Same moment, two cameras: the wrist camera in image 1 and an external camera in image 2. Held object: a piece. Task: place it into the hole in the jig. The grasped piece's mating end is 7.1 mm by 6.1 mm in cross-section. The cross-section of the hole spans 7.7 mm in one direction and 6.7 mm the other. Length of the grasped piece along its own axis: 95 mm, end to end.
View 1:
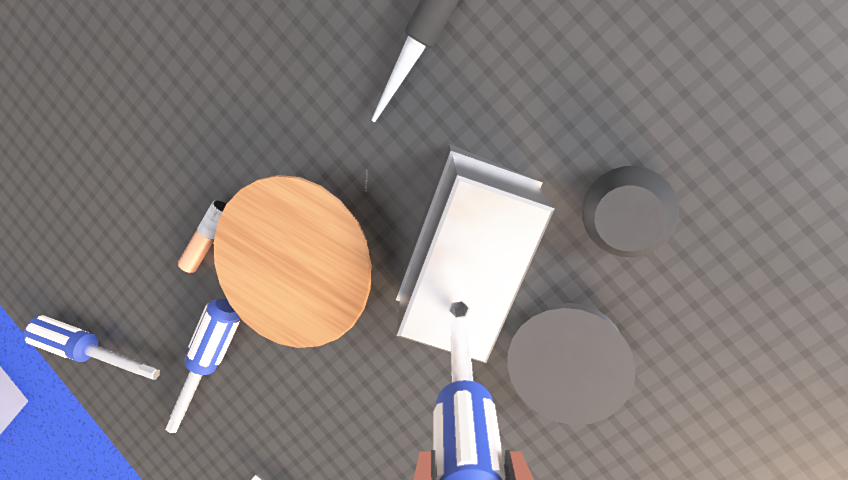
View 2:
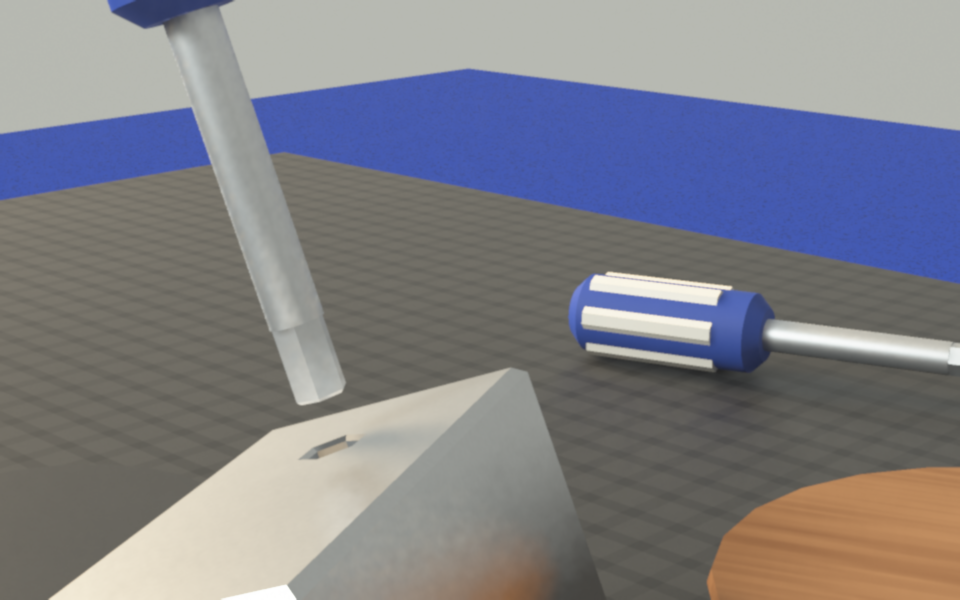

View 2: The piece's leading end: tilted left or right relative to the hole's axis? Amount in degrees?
1° left
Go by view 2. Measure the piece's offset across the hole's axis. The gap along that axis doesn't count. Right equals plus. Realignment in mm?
-1.1 mm
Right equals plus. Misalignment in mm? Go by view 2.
1.1 mm
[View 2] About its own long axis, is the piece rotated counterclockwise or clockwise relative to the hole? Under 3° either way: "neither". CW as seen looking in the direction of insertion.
counterclockwise
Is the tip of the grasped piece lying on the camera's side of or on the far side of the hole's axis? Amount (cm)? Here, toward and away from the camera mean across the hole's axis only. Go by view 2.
0.35 cm to the far side
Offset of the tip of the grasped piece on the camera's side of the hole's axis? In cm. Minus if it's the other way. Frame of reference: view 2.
-0.35
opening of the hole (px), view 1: (459, 310)
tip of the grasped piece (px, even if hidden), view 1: (458, 325)
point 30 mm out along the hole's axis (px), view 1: (463, 348)
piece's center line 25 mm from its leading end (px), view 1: (460, 357)
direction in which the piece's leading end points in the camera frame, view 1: [0.02, -0.34, 0.94]
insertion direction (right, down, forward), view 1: [0.00, -0.34, 0.94]
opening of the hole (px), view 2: (332, 446)
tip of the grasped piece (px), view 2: (322, 396)
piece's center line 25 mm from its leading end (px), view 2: (257, 208)
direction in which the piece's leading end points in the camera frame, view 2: [0.31, 0.94, 0.16]
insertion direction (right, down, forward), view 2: [0.33, 0.93, 0.15]
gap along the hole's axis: 0.58 cm
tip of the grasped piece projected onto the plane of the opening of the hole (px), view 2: (338, 438)
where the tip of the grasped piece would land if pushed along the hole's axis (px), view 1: (457, 318)
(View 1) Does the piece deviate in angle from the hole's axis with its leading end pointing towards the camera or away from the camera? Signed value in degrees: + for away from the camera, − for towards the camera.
1
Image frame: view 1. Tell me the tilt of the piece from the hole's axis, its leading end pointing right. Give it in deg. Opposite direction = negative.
1
